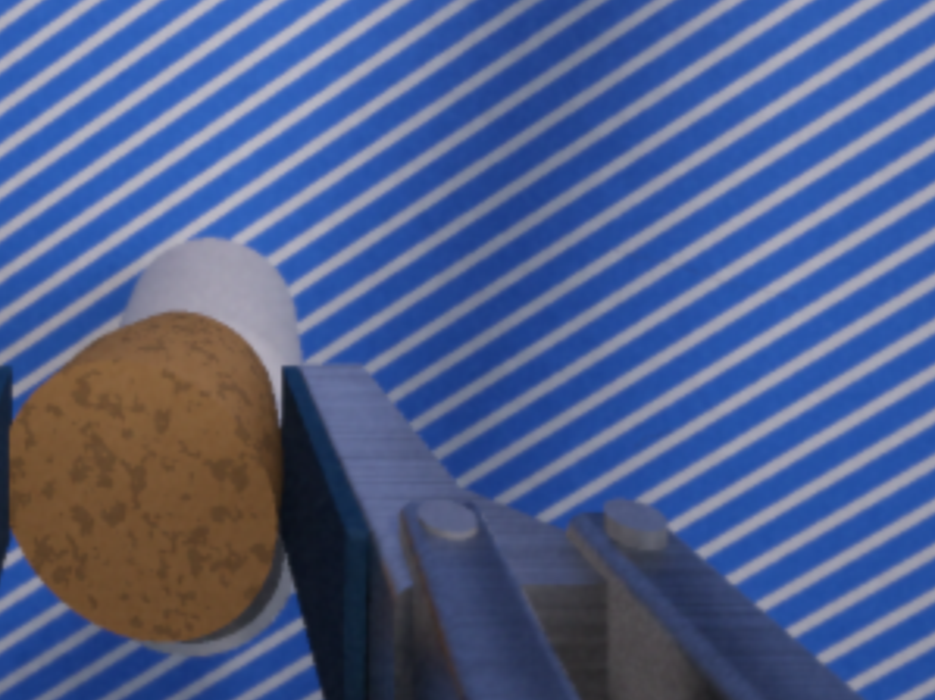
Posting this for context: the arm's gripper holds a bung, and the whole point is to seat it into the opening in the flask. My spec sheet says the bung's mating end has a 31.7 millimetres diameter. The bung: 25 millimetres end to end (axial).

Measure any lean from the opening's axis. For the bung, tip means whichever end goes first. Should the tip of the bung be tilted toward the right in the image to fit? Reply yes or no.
no
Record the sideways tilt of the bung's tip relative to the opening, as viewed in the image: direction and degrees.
Right, 10°
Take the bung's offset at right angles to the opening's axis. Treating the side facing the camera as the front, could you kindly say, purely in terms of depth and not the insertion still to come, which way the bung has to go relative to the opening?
Toward the back
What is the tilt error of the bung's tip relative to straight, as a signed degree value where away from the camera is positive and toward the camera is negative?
-4°
